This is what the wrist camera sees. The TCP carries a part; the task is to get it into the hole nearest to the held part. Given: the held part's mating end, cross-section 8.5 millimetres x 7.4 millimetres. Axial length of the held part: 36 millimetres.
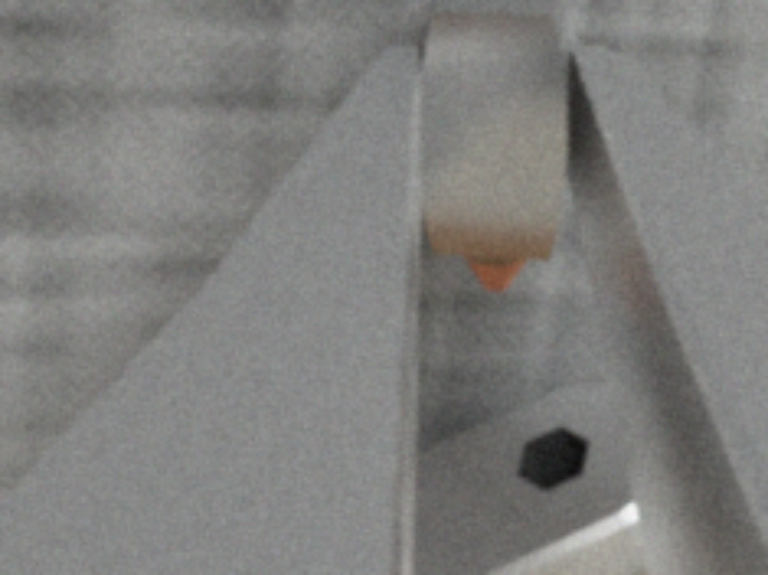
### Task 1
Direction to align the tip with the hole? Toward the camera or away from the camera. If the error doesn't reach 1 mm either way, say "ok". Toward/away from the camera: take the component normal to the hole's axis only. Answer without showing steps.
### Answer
Toward
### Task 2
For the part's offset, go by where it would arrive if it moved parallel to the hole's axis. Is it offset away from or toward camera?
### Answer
Away
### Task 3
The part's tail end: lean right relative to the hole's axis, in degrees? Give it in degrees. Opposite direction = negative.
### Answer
20.4
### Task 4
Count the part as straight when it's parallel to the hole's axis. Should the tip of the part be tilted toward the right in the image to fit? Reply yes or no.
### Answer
yes
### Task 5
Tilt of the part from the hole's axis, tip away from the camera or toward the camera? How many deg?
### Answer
4.0° toward
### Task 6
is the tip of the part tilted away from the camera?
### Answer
no
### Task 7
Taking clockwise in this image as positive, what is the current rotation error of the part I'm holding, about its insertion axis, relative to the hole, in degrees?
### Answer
+18.1°
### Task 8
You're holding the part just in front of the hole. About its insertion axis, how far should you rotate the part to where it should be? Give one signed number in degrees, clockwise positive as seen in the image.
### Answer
-18.1°
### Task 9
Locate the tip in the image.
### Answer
(494, 284)
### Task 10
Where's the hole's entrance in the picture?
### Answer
(553, 457)
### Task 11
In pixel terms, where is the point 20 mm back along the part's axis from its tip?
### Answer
(496, 128)
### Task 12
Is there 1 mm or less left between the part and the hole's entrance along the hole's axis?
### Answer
No
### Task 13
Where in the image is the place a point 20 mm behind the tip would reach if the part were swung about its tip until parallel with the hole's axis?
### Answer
(439, 148)
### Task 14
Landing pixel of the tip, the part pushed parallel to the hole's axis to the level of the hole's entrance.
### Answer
(555, 432)
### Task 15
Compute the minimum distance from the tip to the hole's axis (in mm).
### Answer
4.0
